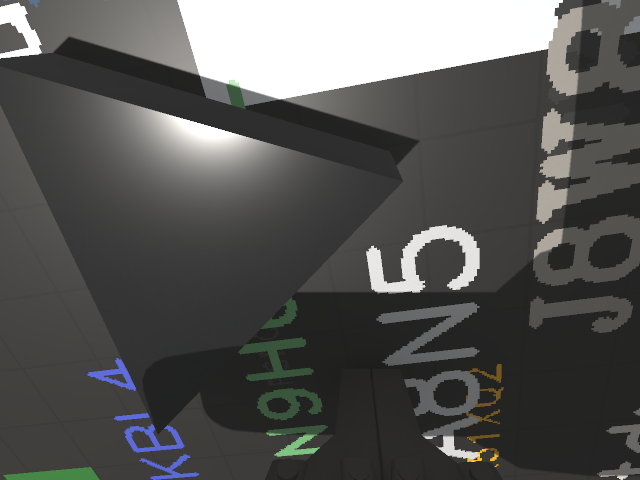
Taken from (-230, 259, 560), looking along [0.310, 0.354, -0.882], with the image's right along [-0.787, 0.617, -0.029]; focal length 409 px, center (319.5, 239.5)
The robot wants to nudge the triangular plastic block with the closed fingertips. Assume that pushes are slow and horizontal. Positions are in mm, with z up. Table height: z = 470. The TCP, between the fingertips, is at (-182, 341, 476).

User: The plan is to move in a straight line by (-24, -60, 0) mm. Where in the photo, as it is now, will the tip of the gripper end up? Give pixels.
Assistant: (303, 187)

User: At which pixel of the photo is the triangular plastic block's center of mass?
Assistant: (197, 237)

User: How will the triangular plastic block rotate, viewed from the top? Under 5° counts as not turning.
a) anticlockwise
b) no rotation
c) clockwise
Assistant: a
